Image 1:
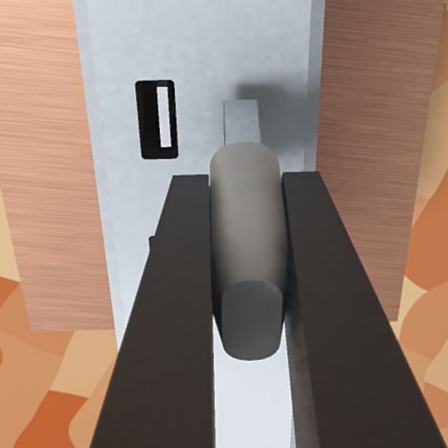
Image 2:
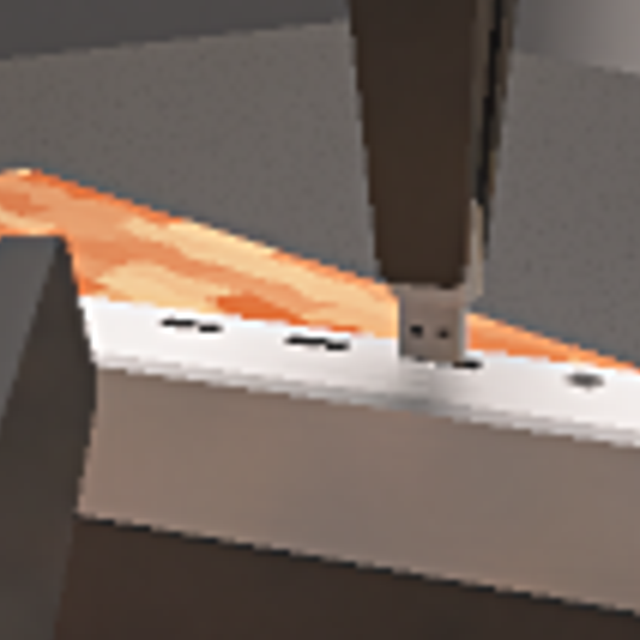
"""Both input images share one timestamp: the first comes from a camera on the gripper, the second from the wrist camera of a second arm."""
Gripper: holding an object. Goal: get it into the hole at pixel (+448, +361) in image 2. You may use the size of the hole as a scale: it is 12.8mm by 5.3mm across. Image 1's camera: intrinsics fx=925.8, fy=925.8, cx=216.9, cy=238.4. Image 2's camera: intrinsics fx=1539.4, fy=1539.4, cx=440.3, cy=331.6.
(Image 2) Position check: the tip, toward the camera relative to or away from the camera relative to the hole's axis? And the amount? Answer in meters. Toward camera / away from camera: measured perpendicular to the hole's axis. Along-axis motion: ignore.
Toward, 0.0109 m
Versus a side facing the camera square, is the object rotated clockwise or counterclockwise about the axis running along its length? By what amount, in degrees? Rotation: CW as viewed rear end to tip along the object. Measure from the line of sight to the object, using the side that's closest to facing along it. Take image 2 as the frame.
Unclear from this view: somewhere between 27 degrees clockwise and 16 degrees counterclockwise. A closer look or another angle would help.
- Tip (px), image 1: [240, 136]
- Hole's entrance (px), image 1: [157, 120]
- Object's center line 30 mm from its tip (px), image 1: [250, 298]
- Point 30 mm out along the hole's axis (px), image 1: [149, 266]
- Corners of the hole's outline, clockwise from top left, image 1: [134, 80], [174, 79], [178, 158], [141, 159]
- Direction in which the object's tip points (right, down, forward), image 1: [-0.02, -0.67, 0.74]
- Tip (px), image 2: [433, 358]
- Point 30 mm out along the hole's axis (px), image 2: [455, 209]
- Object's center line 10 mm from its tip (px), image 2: [433, 306]
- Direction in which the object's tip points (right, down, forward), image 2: [-0.01, 0.95, 0.32]
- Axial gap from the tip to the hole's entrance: 0.0045 m
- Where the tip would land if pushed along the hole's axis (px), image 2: [432, 381]
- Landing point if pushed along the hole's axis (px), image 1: [239, 118]
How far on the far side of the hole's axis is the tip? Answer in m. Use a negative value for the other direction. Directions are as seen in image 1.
-0.0004
